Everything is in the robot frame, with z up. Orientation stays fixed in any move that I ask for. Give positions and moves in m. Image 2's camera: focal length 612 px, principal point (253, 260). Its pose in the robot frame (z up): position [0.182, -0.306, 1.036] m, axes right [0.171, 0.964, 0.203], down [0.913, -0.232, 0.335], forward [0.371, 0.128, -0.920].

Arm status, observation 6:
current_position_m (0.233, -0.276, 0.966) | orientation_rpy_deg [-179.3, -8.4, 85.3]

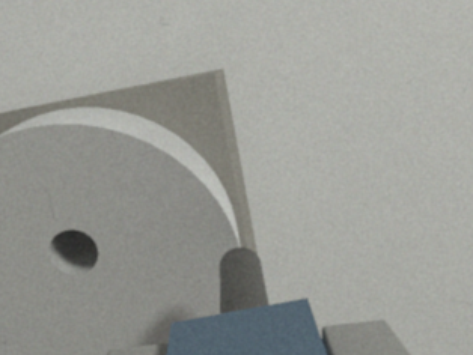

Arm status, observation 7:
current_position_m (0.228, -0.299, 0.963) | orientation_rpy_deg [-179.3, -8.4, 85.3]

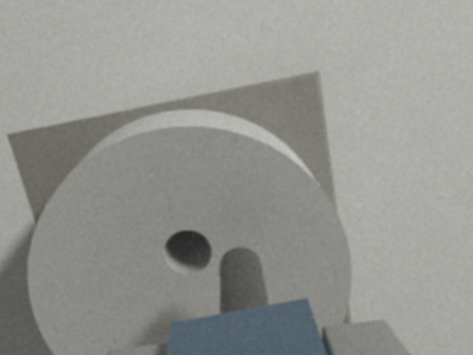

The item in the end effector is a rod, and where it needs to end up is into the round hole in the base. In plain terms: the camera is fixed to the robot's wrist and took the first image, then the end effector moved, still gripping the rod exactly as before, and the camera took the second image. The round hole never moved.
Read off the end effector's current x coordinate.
0.228 m
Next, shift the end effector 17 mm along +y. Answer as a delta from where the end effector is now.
(0.000, 0.017, 0.000)
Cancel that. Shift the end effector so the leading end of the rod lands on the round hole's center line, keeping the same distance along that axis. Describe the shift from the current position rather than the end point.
(-0.001, -0.011, -0.001)
